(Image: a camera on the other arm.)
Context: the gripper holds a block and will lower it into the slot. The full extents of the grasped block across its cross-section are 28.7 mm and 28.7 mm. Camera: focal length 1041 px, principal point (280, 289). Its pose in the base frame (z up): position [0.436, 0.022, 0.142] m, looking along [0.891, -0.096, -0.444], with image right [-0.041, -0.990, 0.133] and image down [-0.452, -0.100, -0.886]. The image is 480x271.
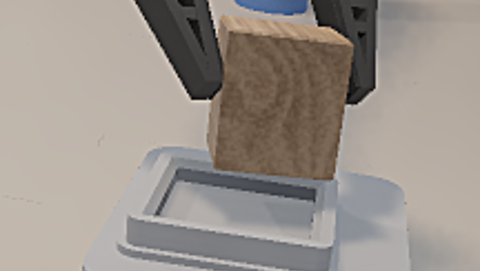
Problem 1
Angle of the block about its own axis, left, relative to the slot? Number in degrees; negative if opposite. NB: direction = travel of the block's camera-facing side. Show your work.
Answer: Across its bottom, its midline runs from (212, 156) to (321, 166)
Matched to the slot, that would run from (212, 153) to (321, 169)
So it's rolled about 11° right
Answer: -11
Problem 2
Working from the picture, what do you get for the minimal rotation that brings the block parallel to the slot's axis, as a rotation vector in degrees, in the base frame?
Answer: [0, -7, 0]
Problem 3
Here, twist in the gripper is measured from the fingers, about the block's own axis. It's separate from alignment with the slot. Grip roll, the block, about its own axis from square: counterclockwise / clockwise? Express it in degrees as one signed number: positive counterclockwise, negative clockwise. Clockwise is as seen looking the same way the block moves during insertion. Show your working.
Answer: Across its bottom, its midline runs from (212, 156) to (321, 166)
Square in the fingers, that would run from (218, 162) to (313, 161)
So it's rolled about 24° clockwise
Answer: -24
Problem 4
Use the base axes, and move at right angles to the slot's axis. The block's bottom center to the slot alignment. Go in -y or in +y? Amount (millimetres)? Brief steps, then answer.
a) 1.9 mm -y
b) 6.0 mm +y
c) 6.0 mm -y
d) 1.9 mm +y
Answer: Move right ≈ -5.4 mm, along [-0.06, -1.00, 0.00]
Move away from the camera ≈ -9.7 mm, along [1.00, -0.06, 0.00]
y: -5.4 × -1.0 + -9.7 × -0.06 = 6.0 mm
Answer: b
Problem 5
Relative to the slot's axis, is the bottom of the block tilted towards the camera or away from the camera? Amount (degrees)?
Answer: Towards, 7°
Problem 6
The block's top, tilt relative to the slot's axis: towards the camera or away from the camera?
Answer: Away
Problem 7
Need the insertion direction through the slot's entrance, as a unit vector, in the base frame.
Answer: [0.00, 0.00, -1.00]
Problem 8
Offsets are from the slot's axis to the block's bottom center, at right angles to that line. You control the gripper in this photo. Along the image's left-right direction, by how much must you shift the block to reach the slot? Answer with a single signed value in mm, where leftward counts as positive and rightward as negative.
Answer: +5.4 mm
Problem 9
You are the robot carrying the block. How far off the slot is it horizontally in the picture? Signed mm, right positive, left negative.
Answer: +5.4 mm
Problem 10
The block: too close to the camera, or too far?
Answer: Too far
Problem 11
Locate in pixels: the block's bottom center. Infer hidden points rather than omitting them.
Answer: (267, 161)
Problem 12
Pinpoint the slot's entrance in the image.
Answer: (240, 195)
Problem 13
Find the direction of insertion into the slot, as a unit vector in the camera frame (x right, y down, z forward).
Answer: [-0.13, 0.89, 0.44]
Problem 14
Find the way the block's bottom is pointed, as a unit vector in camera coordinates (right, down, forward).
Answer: [-0.13, 0.93, 0.34]
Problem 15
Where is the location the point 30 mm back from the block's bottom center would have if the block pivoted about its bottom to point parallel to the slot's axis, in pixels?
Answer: (283, 41)
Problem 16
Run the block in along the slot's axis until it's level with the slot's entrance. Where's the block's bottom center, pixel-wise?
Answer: (264, 184)
